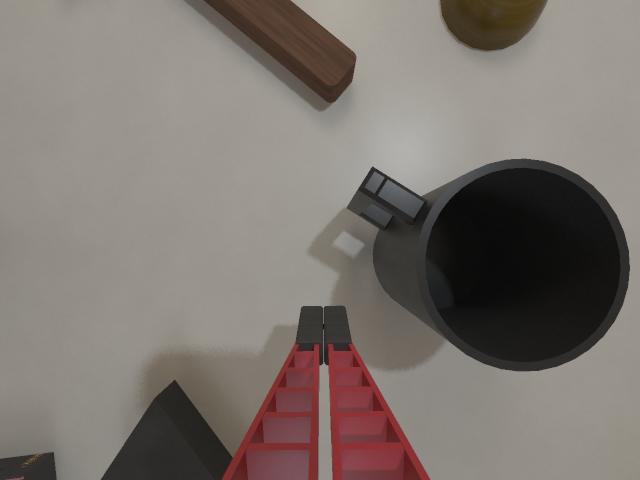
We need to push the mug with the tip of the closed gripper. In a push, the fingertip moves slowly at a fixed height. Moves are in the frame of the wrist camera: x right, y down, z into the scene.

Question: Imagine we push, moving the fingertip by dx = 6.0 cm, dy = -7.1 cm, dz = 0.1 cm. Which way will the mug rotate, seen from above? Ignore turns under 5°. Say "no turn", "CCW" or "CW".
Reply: CW
